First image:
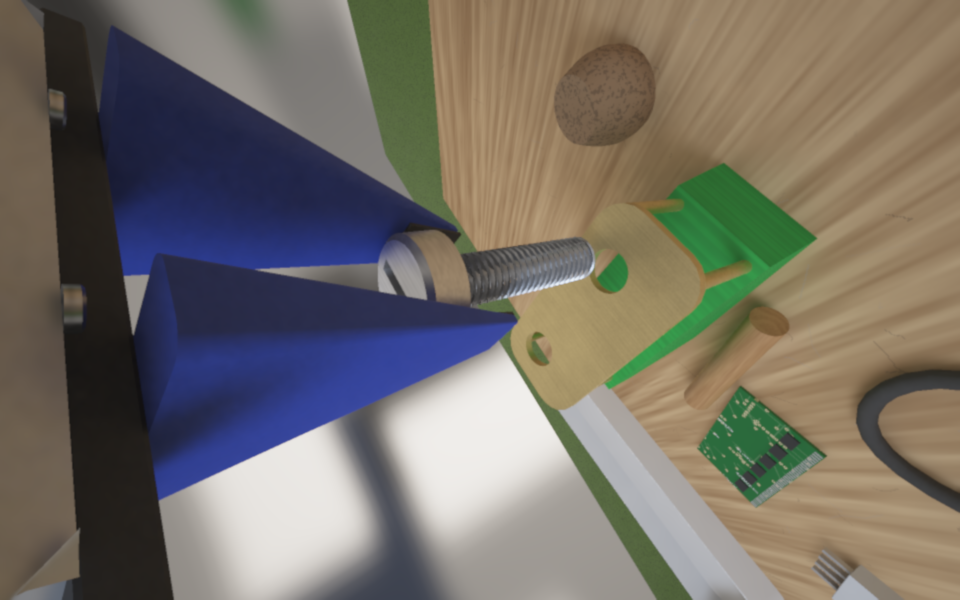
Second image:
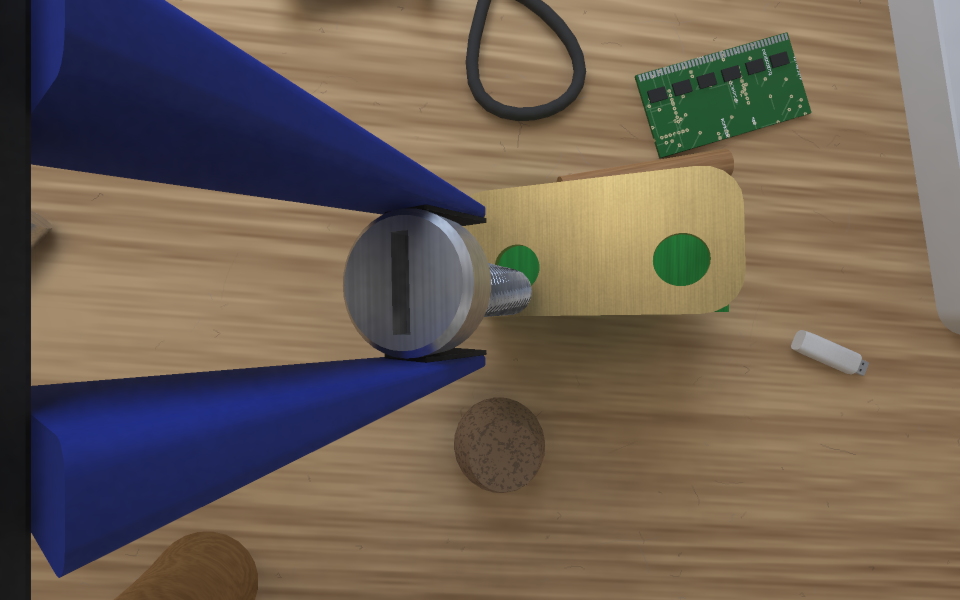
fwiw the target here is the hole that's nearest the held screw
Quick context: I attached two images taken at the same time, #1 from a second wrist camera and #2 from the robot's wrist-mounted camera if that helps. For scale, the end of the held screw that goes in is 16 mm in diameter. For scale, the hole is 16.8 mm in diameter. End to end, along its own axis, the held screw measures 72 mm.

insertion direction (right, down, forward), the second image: [0.37, 0.00, 0.93]
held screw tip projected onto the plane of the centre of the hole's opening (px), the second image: (517, 292)
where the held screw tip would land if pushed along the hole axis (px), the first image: (592, 255)

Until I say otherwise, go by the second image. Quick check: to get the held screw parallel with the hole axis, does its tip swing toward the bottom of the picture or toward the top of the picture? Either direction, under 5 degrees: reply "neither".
neither

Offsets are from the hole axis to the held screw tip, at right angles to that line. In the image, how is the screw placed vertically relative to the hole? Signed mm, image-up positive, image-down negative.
-8.5 mm

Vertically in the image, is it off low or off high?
Low
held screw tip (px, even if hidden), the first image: (578, 258)
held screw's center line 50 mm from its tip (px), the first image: (469, 279)
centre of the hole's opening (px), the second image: (516, 268)
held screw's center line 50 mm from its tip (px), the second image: (447, 286)
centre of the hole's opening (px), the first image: (607, 271)
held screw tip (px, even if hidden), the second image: (510, 291)
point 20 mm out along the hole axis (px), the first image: (572, 280)

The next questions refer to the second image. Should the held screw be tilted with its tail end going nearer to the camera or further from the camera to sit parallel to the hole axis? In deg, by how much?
0 degrees

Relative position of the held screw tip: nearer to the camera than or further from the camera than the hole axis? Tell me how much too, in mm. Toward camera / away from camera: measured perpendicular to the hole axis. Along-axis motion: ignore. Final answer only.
nearer, 1.9 mm

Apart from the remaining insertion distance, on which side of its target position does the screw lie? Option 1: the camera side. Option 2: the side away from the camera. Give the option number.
1
